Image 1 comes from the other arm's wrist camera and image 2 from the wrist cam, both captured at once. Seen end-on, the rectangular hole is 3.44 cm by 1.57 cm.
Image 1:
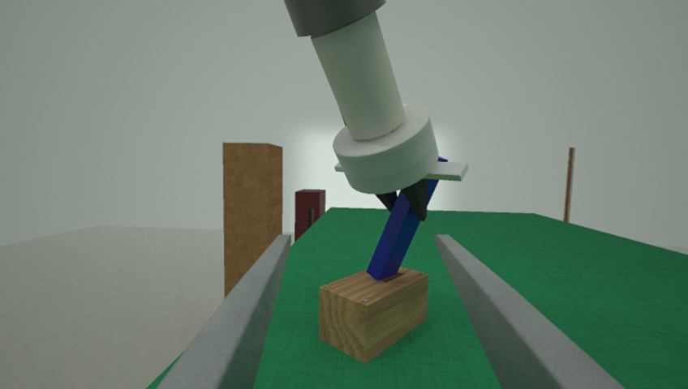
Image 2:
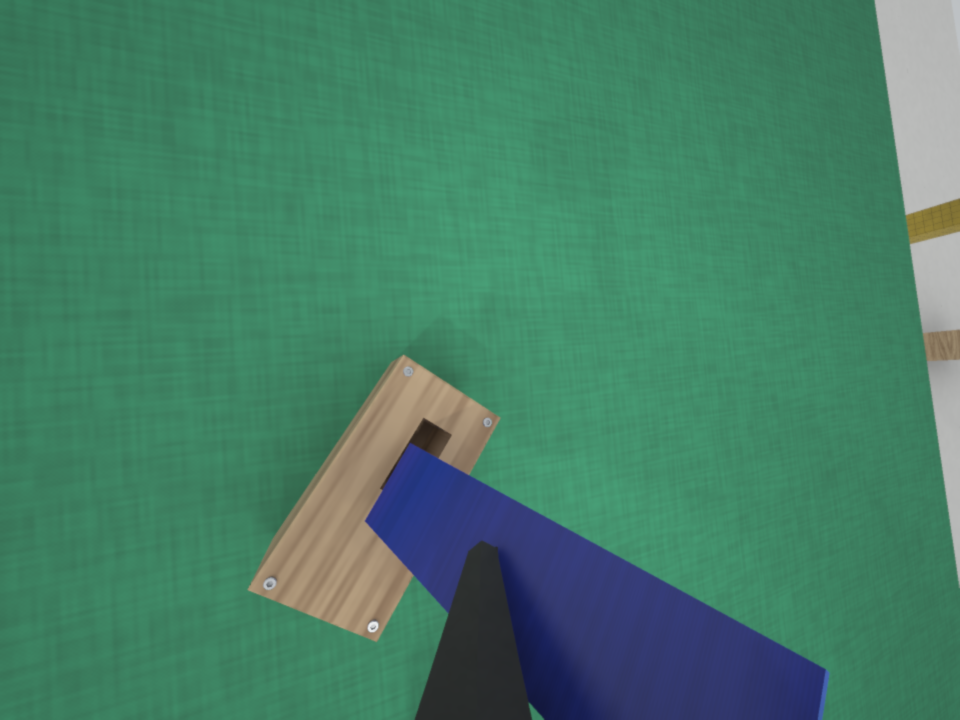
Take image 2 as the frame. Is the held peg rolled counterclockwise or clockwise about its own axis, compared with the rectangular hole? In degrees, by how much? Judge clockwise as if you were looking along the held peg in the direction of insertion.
0 degrees

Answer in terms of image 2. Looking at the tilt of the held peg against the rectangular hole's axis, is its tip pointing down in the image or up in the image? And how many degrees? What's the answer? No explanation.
up, 9 degrees

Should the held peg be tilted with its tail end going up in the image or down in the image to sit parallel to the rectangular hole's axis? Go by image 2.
up

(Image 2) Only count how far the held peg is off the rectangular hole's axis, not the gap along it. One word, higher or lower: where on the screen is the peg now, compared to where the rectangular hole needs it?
lower

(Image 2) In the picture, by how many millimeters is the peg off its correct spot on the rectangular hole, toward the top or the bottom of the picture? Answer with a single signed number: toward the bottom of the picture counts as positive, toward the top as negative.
+9.1 mm

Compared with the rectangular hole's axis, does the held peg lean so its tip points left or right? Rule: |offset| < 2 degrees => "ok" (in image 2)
left

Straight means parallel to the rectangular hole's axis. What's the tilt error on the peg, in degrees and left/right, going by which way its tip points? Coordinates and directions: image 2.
20° left
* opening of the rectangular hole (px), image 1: [389, 276]
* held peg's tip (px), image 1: [381, 273]
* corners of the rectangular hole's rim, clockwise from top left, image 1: [373, 278], [392, 270], [404, 274], [386, 282]
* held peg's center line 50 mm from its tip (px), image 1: [400, 229]
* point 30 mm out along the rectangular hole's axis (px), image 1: [390, 247]
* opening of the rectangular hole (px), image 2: [417, 460]
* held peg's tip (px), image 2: [401, 487]
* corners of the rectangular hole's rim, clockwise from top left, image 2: [423, 417], [452, 434], [411, 505], [379, 488]
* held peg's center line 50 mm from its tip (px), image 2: [478, 546]
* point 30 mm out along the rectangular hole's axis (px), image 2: [432, 476]
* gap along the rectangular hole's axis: 5.7 mm
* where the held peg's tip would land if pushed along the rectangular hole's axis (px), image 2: [399, 483]
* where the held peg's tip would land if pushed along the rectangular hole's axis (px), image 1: [381, 278]

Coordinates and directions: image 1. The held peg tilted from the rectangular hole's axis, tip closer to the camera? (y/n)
no

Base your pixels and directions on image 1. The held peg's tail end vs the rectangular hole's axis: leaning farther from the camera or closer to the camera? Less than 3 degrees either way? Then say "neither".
closer
